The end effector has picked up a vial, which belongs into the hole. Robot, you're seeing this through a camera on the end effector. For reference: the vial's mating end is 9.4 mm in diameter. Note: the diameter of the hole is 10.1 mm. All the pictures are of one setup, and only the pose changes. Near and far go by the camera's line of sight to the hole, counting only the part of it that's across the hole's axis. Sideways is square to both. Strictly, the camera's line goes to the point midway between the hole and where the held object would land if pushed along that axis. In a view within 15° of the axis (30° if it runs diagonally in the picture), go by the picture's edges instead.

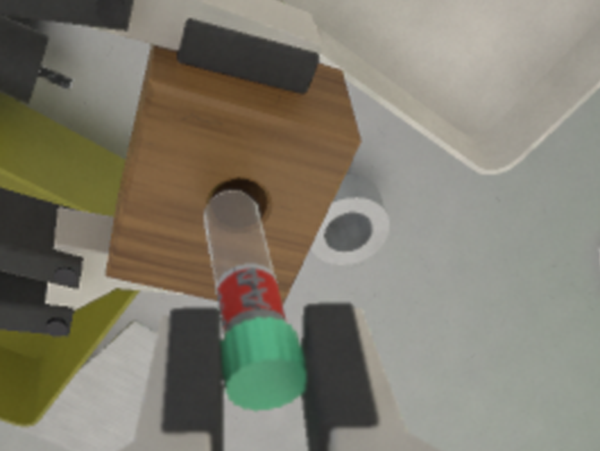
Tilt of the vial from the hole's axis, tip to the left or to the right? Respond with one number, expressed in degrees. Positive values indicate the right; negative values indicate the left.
-7
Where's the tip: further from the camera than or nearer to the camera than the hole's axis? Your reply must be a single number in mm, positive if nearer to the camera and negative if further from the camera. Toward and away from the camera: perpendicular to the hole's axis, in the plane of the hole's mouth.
0.8
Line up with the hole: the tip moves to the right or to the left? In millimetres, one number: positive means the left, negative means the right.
-1.6
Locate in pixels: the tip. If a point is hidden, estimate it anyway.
[230, 211]

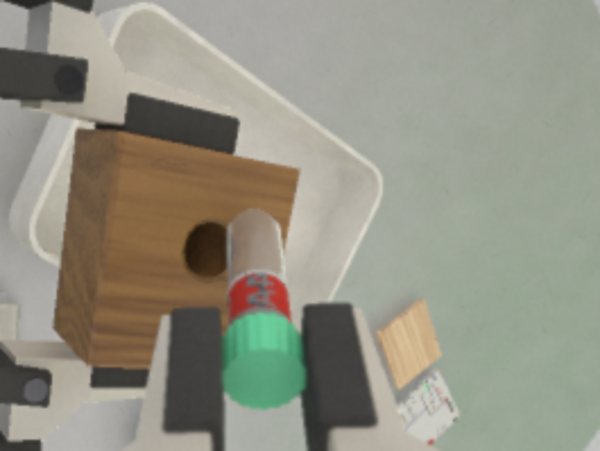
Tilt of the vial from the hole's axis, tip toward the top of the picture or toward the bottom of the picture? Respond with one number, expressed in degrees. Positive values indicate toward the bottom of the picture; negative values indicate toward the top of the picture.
-30
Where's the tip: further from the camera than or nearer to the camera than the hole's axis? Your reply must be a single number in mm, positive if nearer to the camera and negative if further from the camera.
-4.4
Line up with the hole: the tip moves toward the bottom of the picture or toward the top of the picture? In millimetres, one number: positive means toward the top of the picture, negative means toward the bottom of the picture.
-5.7
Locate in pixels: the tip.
[253, 230]

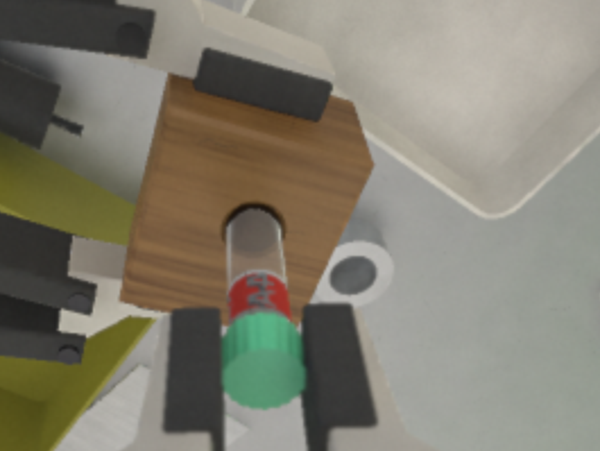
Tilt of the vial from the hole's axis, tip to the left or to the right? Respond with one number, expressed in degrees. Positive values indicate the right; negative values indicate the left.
0
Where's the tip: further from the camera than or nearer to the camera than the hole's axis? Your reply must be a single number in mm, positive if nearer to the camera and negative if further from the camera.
0.0
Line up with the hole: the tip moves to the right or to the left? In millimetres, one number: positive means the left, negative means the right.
0.0
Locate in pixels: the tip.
[253, 230]

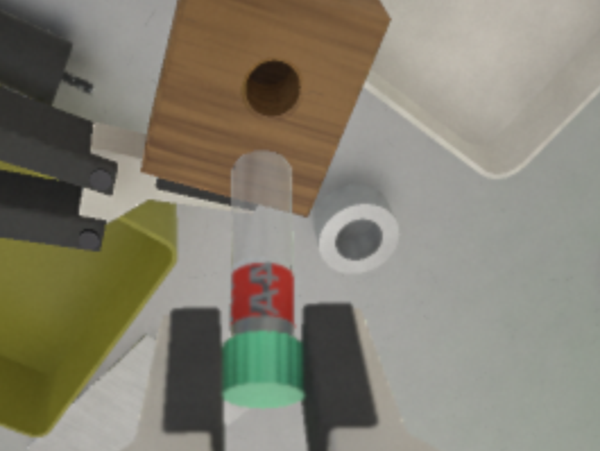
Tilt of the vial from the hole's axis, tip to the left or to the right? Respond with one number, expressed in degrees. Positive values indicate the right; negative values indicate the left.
6
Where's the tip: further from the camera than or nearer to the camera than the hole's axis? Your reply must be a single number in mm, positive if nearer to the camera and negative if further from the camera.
-2.4
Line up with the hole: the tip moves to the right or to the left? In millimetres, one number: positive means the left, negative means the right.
-3.6
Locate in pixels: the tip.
[261, 167]

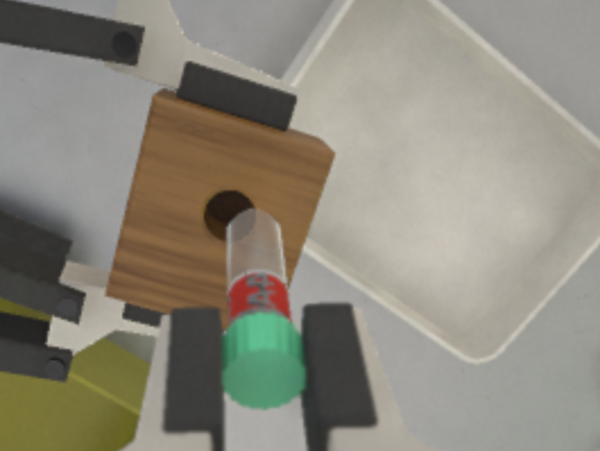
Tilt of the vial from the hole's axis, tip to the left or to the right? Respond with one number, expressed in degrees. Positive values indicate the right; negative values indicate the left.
-1
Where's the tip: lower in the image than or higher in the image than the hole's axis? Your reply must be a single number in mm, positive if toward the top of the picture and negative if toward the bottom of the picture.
0.4
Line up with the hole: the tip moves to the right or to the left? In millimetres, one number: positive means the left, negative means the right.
4.1
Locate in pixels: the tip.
[253, 230]

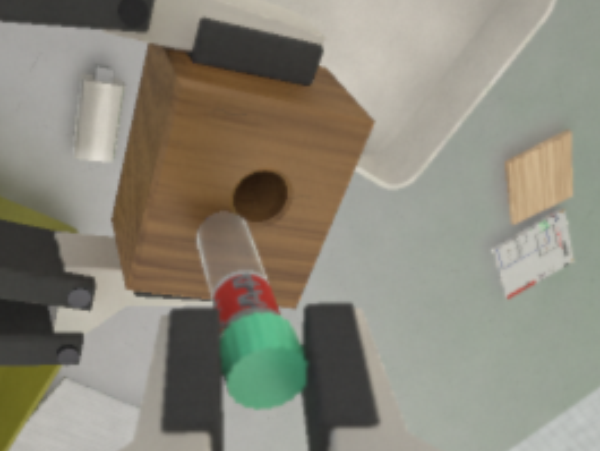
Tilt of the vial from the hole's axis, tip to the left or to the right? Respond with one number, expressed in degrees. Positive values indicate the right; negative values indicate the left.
3
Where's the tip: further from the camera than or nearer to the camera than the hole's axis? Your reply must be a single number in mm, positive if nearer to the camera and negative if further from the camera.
-0.8
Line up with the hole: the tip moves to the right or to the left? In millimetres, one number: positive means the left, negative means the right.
-8.9
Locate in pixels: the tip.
[222, 233]
